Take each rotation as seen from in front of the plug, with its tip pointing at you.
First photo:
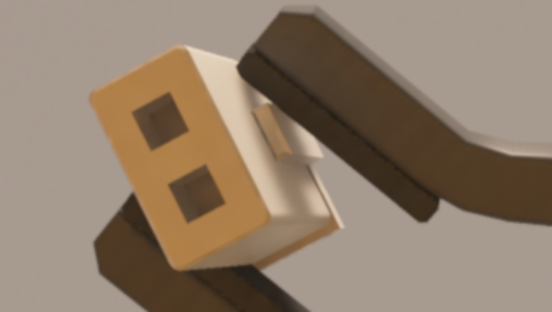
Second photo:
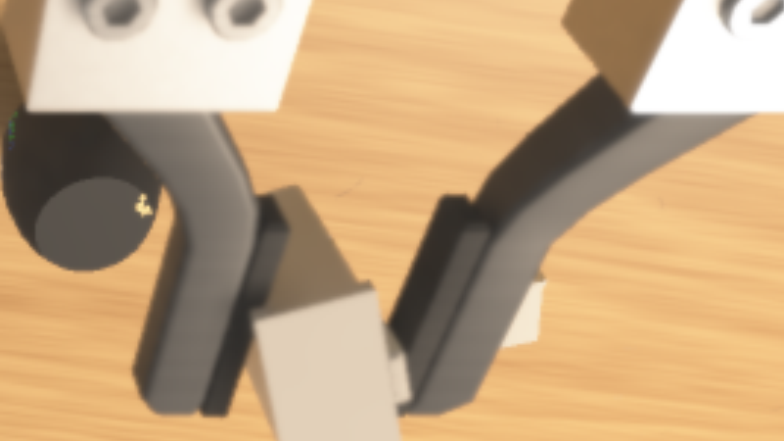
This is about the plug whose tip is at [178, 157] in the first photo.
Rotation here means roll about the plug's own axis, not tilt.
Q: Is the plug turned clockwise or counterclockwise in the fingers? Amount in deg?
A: Clockwise, 21.0 degrees

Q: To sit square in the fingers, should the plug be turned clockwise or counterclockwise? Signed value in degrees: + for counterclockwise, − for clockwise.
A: 21.0

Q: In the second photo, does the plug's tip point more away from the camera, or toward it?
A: Away
